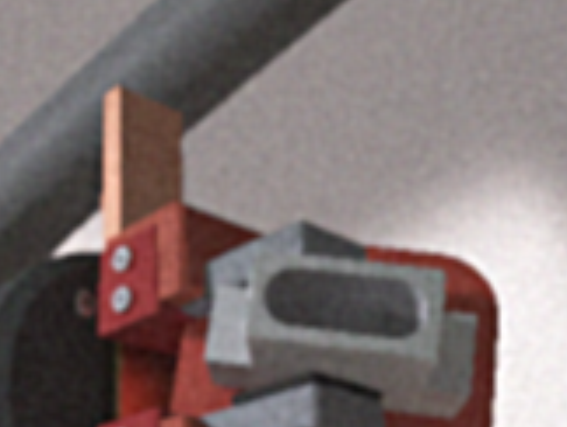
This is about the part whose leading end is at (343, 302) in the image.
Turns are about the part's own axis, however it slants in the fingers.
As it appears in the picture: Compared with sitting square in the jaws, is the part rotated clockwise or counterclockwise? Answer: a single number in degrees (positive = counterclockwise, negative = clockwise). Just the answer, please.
-10.9
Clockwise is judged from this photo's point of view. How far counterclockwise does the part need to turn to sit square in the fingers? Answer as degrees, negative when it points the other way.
10.9
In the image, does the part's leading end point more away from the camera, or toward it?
toward
